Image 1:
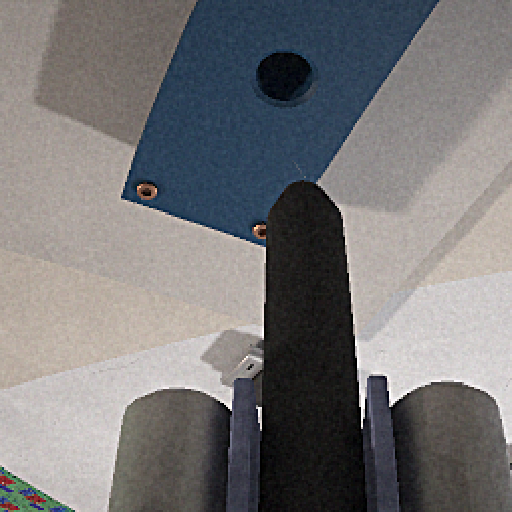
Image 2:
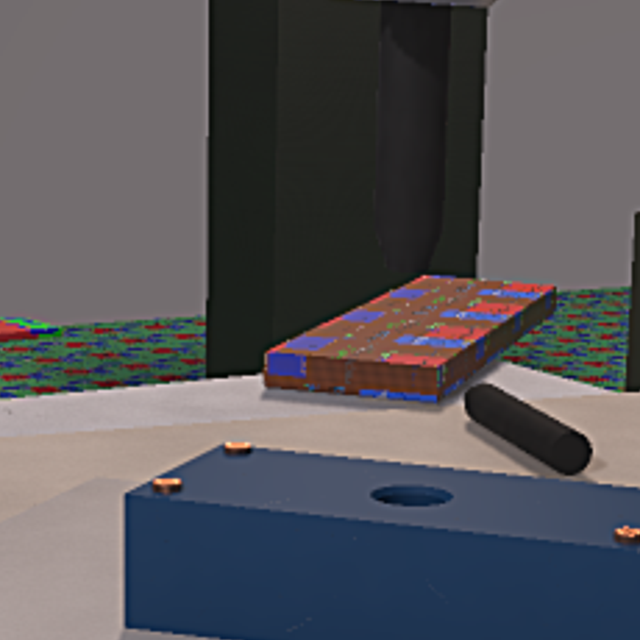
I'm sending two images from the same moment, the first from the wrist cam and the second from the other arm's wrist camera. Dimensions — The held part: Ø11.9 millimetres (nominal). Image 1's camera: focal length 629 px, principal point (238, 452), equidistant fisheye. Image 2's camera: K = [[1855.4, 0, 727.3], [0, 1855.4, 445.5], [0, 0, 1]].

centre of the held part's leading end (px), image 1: (303, 197)
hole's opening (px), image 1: (284, 78)
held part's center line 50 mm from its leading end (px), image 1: (312, 461)
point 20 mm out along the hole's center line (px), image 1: (286, 122)
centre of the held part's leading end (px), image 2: (407, 269)
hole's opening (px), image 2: (411, 495)
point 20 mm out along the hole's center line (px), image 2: (415, 387)
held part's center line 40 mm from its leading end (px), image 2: (415, 36)
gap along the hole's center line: 41.5 mm
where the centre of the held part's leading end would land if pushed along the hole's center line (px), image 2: (399, 499)
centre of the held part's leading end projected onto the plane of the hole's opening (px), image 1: (297, 89)
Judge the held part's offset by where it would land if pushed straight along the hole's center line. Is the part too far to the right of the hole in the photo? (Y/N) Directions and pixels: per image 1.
Y
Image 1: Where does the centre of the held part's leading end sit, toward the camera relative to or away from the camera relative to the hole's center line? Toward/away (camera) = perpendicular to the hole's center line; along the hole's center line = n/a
away
